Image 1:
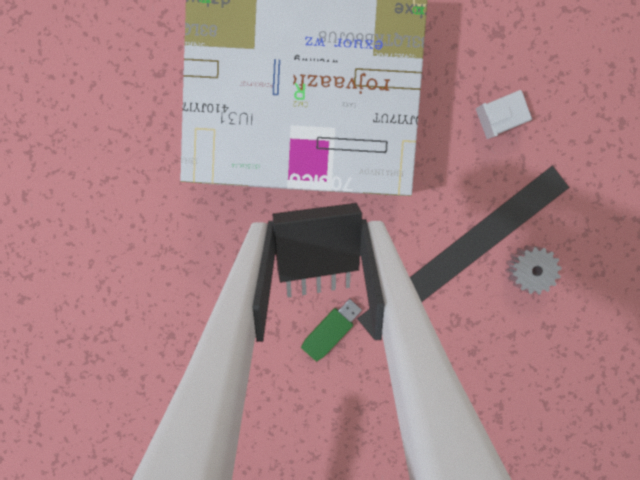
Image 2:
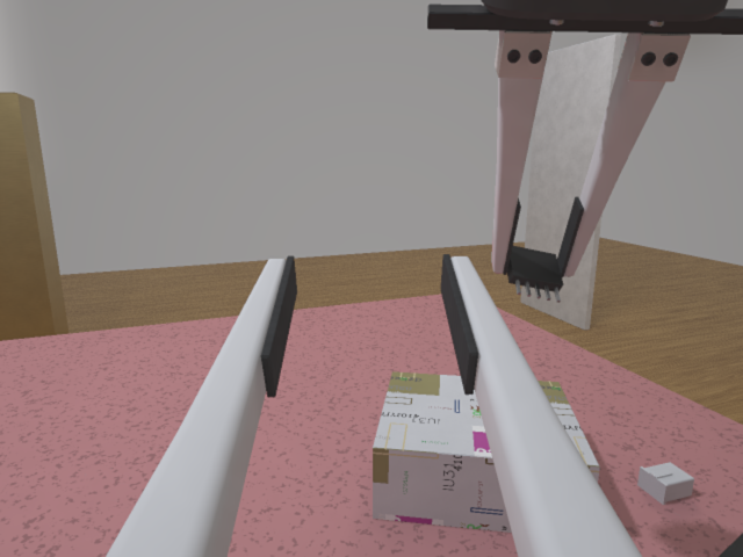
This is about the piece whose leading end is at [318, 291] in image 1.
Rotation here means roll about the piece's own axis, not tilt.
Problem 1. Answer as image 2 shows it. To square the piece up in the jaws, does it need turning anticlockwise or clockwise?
anticlockwise

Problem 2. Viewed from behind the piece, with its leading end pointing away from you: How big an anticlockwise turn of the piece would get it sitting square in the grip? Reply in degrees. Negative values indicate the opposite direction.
-11.6

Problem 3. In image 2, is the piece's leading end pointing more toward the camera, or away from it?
toward

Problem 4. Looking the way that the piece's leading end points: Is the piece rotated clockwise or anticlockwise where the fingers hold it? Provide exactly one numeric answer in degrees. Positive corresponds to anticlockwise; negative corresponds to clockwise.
11.6
